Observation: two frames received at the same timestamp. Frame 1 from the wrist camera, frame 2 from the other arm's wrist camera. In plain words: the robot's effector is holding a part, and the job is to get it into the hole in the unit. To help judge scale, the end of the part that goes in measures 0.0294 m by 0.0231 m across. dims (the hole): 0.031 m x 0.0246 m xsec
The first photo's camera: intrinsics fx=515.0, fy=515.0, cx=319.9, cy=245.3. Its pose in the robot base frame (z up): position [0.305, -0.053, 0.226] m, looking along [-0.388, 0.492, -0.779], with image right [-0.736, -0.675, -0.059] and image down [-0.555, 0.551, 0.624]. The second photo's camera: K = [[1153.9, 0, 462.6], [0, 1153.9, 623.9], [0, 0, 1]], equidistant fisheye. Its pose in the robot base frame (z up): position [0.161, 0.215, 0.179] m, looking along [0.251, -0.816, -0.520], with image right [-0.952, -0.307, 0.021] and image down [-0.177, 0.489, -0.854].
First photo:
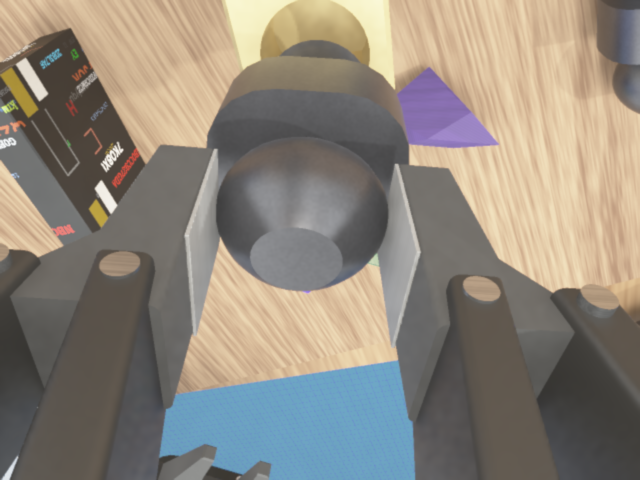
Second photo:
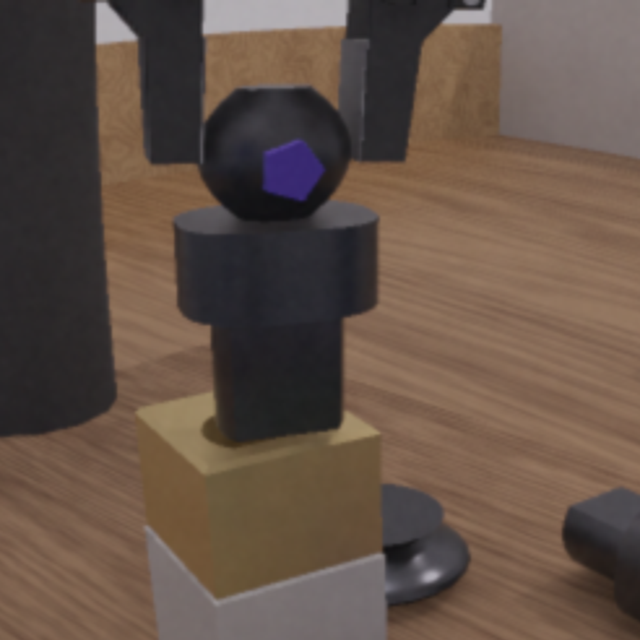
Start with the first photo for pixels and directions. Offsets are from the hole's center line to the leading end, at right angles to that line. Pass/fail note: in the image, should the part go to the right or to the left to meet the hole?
To the left
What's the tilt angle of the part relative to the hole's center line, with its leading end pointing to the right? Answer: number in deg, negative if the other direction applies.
-1
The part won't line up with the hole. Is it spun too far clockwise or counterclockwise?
It's spun 12° too far clockwise.
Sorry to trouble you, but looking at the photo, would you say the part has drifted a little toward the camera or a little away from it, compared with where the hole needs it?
away
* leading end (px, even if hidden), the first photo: [317, 91]
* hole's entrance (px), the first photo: [314, 57]
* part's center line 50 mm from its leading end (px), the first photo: [306, 181]
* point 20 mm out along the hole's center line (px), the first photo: [309, 84]
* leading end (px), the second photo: [280, 424]
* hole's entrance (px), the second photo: [266, 424]
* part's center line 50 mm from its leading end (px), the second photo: [274, 206]
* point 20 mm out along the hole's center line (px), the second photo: [262, 343]
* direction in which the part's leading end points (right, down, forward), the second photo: [-0.03, 0.86, 0.51]
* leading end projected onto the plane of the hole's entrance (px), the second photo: [280, 436]
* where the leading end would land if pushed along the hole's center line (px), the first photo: [318, 87]
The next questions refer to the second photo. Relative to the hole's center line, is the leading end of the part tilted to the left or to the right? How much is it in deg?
left, 1°
